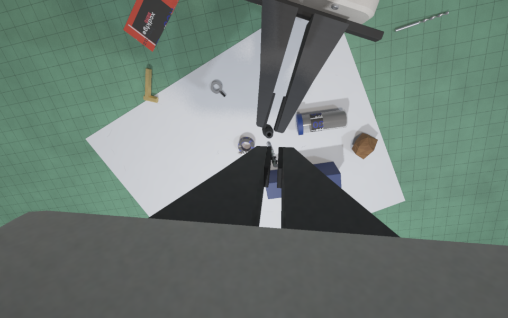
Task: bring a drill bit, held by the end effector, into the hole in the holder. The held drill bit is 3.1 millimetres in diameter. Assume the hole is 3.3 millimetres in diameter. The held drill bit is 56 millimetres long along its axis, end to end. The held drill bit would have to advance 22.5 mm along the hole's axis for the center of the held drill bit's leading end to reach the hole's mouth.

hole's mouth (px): (269, 134)
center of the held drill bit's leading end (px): (268, 143)
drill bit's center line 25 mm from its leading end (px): (271, 151)
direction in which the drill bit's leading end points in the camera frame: [-0.01, -0.25, 0.97]
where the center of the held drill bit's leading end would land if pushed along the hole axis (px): (266, 138)
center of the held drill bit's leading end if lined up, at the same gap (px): (271, 139)

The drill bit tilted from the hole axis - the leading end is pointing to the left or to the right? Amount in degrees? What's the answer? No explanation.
1° left

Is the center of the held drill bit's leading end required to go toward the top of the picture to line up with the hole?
yes

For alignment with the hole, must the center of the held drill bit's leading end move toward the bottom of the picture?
no
